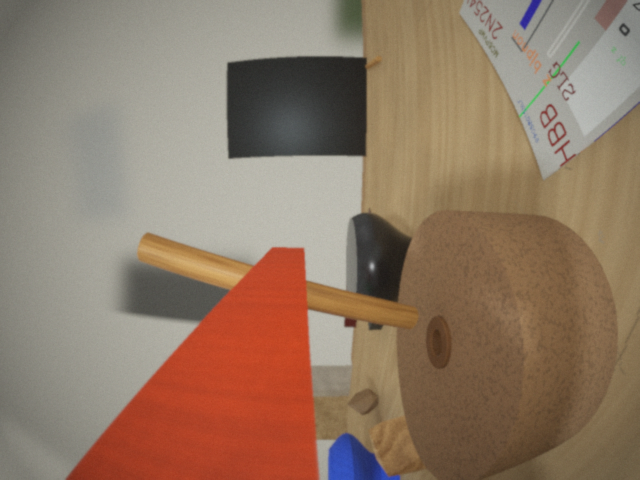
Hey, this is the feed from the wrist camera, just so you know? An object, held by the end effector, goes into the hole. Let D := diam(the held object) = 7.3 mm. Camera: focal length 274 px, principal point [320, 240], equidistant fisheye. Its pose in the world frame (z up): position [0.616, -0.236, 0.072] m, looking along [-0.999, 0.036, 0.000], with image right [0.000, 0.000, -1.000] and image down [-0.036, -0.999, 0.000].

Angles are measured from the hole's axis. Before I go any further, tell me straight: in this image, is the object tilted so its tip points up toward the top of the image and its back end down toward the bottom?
No

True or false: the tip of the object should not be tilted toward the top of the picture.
False

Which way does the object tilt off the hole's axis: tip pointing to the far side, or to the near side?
far side
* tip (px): [411, 318]
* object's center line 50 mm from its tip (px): [249, 279]
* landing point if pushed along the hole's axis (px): [427, 316]
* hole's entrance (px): [435, 342]
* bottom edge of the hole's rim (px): [435, 355]
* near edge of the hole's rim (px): [440, 342]

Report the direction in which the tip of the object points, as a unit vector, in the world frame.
[-0.30, -0.28, -0.91]

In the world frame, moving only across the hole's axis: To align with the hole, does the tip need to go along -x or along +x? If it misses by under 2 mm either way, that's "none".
+x
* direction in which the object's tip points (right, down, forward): [0.91, 0.29, 0.29]

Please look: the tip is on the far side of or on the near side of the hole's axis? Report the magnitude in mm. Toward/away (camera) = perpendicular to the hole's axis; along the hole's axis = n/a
far side, 5.2 mm

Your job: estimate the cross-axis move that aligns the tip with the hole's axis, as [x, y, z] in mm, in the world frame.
[7.5, -6.2, 0.0]
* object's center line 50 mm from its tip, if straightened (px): [249, 319]
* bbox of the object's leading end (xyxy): [405, 308, 418, 327]
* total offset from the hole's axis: 9.7 mm
